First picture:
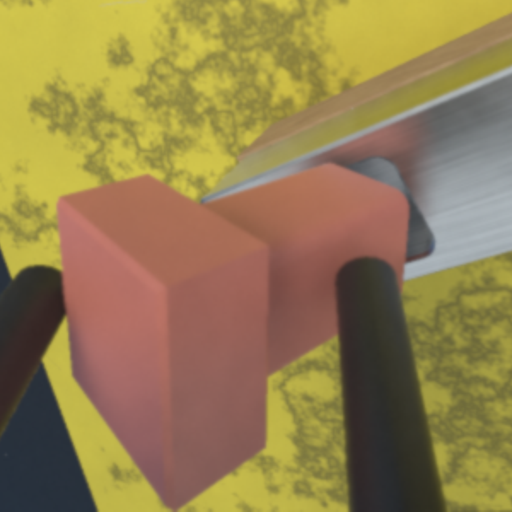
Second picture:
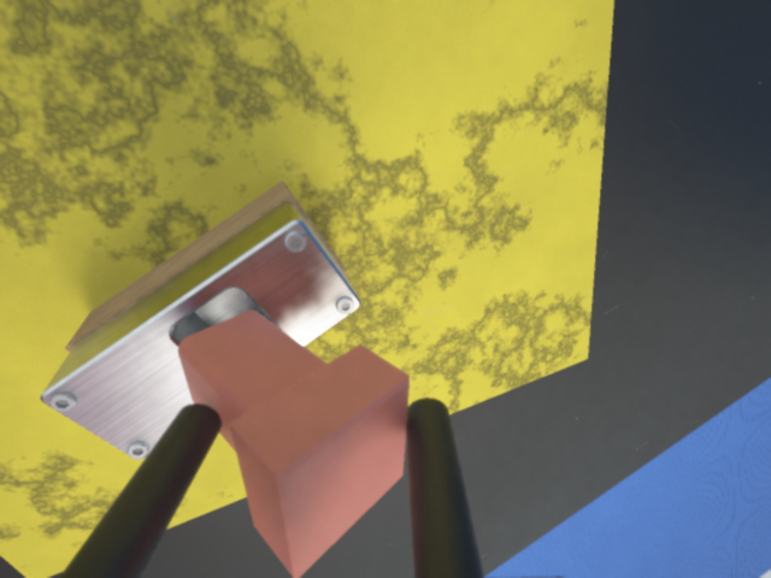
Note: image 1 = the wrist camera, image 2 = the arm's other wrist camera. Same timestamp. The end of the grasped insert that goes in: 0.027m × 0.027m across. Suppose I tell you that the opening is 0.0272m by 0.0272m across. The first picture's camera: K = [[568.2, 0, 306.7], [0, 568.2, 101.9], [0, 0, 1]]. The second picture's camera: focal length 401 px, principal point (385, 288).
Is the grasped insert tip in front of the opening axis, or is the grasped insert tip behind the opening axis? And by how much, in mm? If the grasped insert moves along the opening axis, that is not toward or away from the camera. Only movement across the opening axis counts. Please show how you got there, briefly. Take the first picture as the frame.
The first picture: tip at (361, 228), opening at (363, 220)
The second picture: tip at (225, 356), opening at (229, 335)
Let g be the gap along the axis, d the offset away from the first picture's camera, and s the offset to the right in the first picture
s ≈ 0.4 mm
In the first picture it looks 1.9 mm out along the axis: 0.55 g + 0.84 d = 1.9
In the second picture it looks 6.6 mm out along the axis: 0.5 g - 0.86 d - 0.12 s = 6.6
Solving: g = 8.1 mm, d = -3.0 mm
Answer: In front, 3.0 mm
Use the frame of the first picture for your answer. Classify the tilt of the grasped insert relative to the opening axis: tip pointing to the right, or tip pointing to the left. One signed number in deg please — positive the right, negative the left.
28
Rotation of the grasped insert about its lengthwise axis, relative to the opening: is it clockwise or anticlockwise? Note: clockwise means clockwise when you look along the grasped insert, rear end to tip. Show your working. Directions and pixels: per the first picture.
Across its tip, its midline runs from (358, 276) to (364, 177)
Matched to the opening, that would run from (379, 281) to (344, 175)
So it's rolled about 29° clockwise
Answer: Clockwise
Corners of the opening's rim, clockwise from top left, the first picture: (293, 191), (385, 154), (437, 250), (342, 278)
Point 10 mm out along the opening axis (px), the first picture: (353, 241)
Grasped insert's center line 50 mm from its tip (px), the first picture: (172, 312)
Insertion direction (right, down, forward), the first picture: [0.32, -0.32, 0.89]
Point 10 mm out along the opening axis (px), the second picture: (228, 351)
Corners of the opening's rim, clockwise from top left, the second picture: (165, 332), (235, 284), (286, 338), (223, 382)
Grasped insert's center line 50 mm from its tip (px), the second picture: (323, 446)
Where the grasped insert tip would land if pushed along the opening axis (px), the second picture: (226, 343)
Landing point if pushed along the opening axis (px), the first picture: (369, 211)
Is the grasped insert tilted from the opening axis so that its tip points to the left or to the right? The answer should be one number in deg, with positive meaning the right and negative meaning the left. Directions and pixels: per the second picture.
-29
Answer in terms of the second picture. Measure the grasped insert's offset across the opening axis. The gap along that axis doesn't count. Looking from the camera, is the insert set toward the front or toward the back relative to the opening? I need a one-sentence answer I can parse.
It is set toward the back.
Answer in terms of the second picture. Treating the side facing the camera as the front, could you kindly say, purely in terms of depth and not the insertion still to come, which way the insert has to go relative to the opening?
Toward the front
